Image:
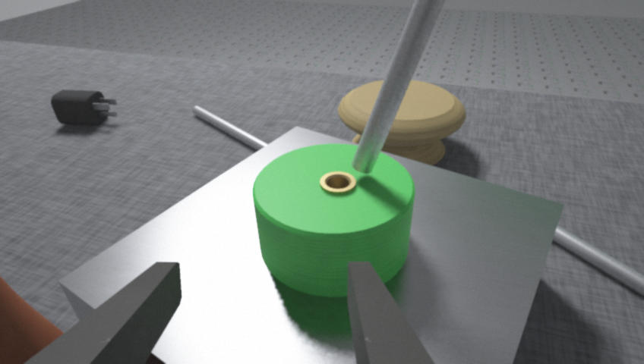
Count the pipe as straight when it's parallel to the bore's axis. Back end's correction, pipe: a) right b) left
b
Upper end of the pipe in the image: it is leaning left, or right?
right
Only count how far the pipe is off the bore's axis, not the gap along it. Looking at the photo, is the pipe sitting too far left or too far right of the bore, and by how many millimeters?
Too far right, 10 mm
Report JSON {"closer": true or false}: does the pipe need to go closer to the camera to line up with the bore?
{"closer": true}
